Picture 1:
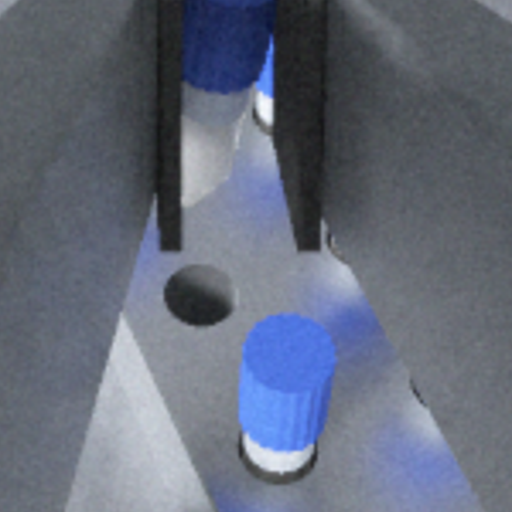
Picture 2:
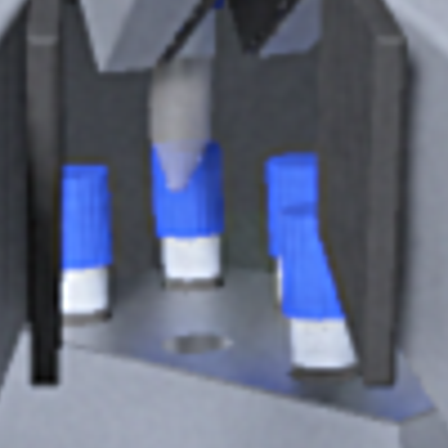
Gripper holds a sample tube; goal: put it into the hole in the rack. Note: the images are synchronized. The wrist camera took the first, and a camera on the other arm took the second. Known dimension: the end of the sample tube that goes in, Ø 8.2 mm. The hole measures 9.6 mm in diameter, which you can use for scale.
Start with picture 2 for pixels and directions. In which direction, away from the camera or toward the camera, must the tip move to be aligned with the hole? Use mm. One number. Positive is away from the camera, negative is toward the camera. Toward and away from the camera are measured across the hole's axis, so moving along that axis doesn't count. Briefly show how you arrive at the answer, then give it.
Picture 2: tip at (177, 190), hole at (195, 343)
Picture 1: tip at (189, 200), hole at (200, 294)
Let g be the gap along the axis, d the offset away from picture 2's camera, and s the offset to the right in picture 2
s ≈ -1.4 mm
In picture 2 it looks 20.4 mm out along the axis: 0.96 g + 0.27 d = 20.4
In picture 1 it looks 11.0 mm out along the axis: 0.55 g + 0.79 d - 0.28 s = 11.0
Solving: g = 21.7 mm, d = -1.7 mm
Final answer: +1.7
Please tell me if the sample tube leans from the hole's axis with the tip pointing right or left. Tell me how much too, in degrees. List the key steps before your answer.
Tip at (177, 190)
10 mm back along its center line: (180, 115)
If it were straight, that would be at (173, 116)
The difference has a component of 6.8 px right
At about 7.53 px/mm, that's 6.8 / 7.53 = 0.9 mm
Its back end leans asin(0.9 / 10) = 5° that way, so its tip points left
Final answer: 5° left
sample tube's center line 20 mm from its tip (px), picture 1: (211, 87)
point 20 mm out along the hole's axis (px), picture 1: (204, 201)
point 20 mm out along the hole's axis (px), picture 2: (188, 198)
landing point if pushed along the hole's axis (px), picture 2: (185, 347)
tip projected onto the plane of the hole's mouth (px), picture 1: (185, 301)
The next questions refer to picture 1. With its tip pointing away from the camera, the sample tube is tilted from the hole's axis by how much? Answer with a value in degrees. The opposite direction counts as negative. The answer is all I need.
-1
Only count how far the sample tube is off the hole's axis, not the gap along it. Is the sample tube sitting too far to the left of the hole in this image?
Yes
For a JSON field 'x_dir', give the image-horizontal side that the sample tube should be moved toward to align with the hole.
right
